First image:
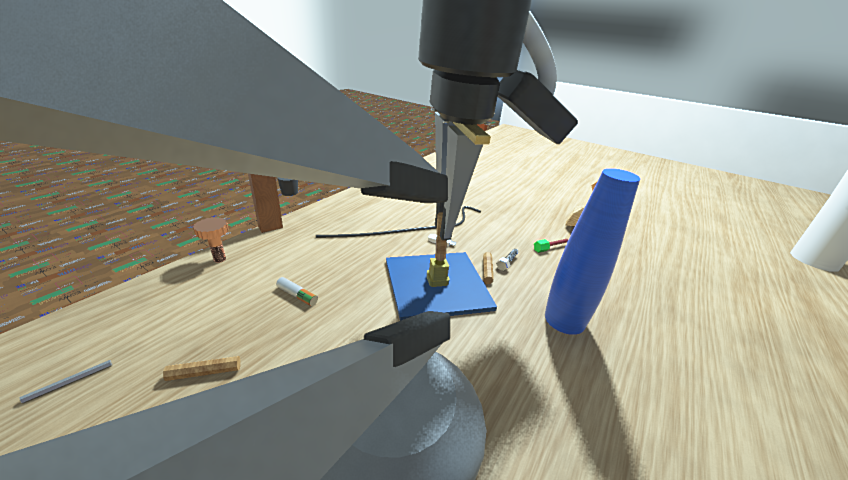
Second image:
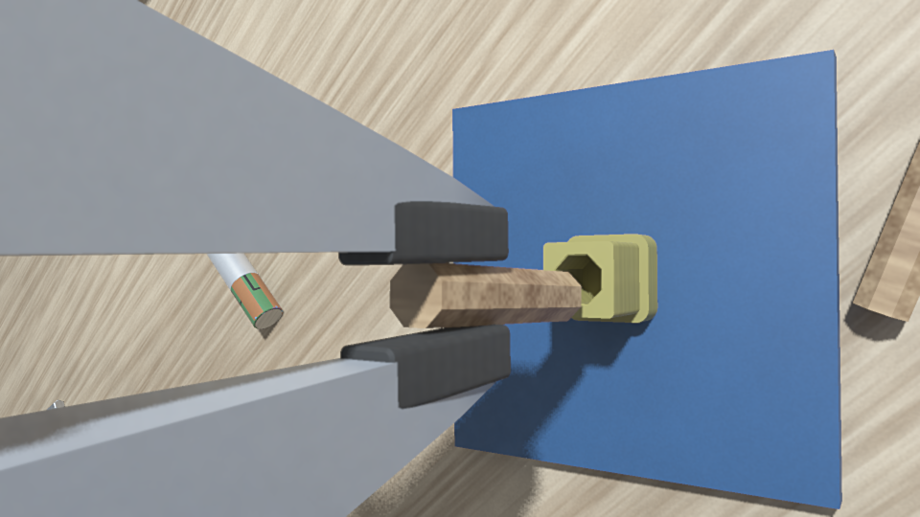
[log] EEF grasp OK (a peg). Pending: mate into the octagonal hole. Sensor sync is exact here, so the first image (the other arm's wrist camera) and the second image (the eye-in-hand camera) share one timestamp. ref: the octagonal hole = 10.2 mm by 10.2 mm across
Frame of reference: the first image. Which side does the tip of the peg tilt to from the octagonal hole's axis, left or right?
right
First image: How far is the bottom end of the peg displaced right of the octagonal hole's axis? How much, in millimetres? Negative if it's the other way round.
0
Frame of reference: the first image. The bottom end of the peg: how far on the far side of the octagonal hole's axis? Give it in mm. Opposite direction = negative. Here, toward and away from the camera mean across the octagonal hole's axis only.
-3
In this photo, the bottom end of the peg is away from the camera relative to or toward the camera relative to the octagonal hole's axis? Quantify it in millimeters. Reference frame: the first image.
toward, 3 mm
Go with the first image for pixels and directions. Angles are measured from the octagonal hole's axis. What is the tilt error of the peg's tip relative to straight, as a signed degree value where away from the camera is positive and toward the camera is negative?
-2°
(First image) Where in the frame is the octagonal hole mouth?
(439, 262)
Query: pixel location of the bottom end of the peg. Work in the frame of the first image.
(440, 257)
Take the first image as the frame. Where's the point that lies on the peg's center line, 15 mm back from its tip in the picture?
(441, 244)
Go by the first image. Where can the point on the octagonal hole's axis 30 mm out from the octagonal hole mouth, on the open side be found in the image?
(442, 235)
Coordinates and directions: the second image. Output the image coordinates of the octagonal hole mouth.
(577, 279)
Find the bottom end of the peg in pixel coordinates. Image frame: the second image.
(559, 296)
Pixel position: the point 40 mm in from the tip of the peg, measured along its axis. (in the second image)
(438, 294)
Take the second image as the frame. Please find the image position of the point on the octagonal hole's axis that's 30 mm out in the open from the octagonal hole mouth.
(506, 282)
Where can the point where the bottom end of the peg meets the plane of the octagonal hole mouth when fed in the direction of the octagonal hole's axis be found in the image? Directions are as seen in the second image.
(574, 294)
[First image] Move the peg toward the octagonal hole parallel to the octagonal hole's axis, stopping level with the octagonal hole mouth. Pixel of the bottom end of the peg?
(439, 264)
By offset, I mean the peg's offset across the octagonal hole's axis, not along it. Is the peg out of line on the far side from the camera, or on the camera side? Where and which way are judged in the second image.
On the far side from the camera, 1 mm.
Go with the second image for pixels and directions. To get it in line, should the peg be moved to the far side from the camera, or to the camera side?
To the camera side, 1 mm.
